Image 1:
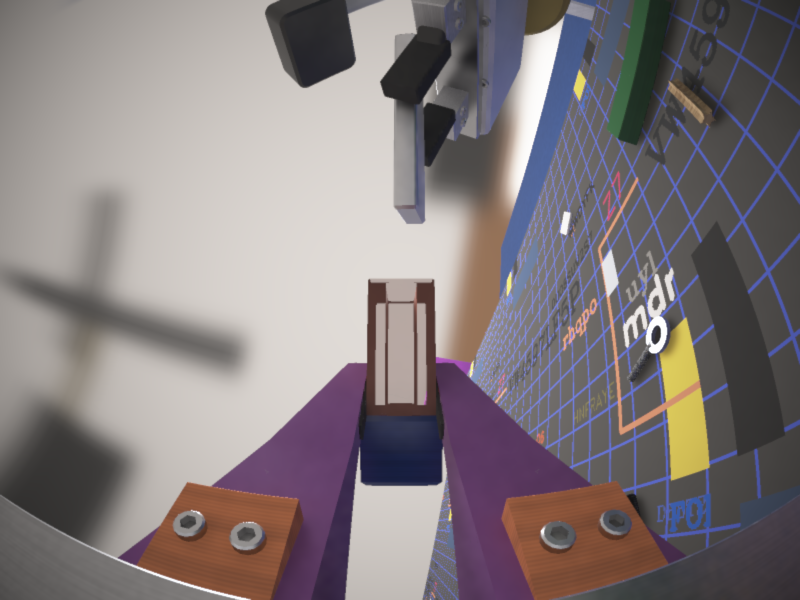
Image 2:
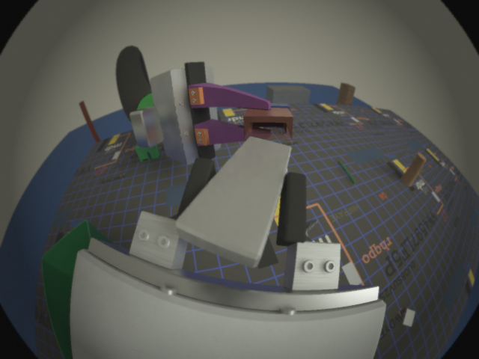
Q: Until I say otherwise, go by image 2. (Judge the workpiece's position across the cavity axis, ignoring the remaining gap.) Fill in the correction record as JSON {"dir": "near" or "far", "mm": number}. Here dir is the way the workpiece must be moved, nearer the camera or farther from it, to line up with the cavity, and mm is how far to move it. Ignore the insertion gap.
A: {"dir": "near", "mm": 3.2}
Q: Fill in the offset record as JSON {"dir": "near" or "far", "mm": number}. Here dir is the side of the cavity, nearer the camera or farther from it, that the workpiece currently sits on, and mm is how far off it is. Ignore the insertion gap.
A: {"dir": "far", "mm": 3.2}
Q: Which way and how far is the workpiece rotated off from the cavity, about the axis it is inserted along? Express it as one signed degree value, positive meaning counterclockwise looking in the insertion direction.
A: -9°
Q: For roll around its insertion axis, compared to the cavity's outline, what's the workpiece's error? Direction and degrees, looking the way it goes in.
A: Clockwise 9°
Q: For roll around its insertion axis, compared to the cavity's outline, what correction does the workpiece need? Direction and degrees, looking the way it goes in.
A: Counterclockwise 9°
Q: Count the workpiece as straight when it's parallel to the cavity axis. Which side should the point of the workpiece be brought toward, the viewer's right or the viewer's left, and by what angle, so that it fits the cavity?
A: The viewer's left, 12°
